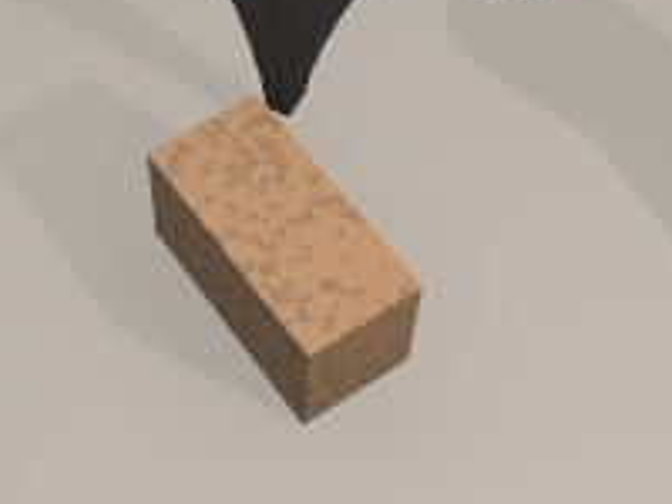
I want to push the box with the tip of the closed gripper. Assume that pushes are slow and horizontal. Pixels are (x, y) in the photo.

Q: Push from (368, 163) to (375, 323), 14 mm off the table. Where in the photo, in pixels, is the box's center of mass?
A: (279, 257)

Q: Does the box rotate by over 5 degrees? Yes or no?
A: Yes
